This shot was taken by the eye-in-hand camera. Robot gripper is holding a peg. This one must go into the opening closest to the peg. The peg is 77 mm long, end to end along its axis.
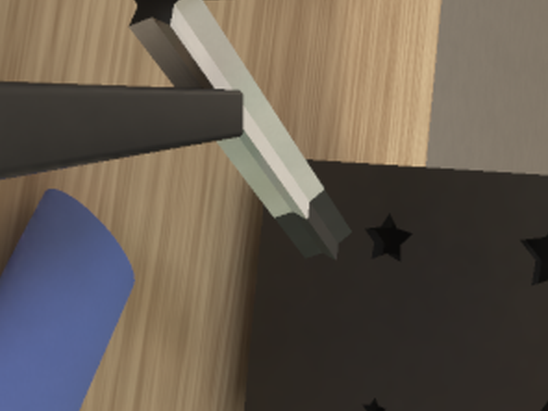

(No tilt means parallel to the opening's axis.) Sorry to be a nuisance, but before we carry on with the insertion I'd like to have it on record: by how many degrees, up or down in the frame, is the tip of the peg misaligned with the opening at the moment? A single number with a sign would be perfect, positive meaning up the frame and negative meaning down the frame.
-23°

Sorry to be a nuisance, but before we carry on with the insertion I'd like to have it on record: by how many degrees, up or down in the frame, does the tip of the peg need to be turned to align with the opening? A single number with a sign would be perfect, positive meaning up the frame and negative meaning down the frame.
+23°

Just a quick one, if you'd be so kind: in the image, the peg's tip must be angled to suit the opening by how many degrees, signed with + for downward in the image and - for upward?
-23°

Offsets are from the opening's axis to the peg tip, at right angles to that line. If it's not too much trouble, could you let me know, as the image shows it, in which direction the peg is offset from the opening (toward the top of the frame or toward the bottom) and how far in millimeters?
Toward the bottom of the frame, 1.1 mm
